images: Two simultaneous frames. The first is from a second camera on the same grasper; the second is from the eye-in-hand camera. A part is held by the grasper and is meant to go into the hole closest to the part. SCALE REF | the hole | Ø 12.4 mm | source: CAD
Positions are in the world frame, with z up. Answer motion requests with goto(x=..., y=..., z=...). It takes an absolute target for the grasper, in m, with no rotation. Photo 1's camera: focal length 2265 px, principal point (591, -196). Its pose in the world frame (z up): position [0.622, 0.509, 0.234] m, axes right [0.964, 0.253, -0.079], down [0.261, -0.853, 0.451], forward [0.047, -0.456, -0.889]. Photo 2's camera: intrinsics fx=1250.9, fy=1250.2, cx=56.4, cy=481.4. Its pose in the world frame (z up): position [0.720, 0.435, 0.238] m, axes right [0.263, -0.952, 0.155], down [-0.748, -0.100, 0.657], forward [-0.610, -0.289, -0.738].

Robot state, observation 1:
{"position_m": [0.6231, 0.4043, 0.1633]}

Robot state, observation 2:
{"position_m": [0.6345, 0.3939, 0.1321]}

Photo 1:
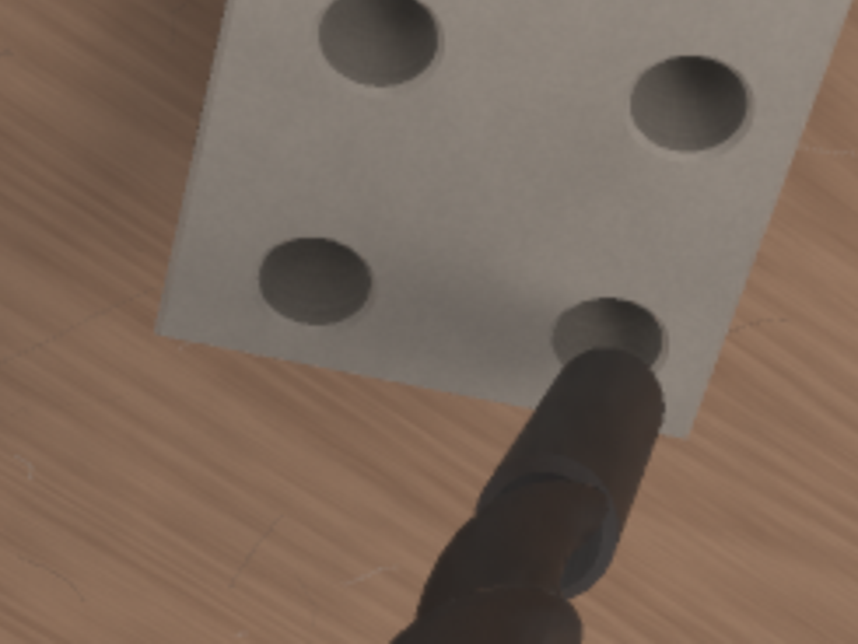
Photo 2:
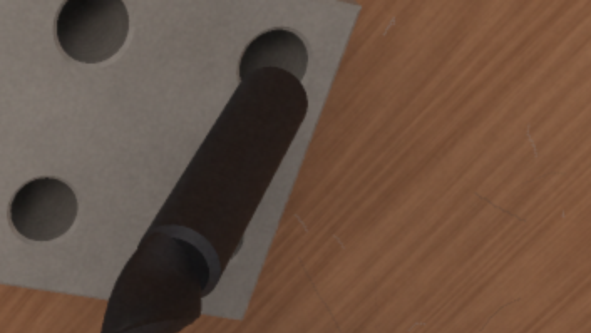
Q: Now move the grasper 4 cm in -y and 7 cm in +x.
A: goto(x=0.7045, y=0.3539, z=0.1321)
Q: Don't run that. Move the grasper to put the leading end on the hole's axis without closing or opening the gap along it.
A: goto(x=0.6358, y=0.3889, z=0.1320)
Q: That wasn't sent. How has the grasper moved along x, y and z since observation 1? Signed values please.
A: [0.0114, -0.0104, -0.0312]
